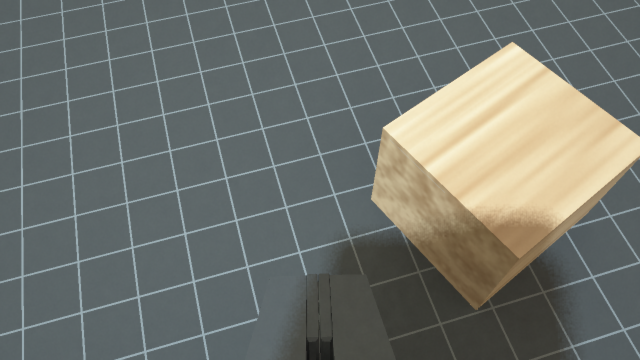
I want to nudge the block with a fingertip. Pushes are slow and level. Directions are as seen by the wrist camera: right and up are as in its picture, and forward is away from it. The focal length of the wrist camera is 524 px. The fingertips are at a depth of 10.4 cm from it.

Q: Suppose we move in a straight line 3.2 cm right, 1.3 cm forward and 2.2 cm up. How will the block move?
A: It slides along with almost no turn.
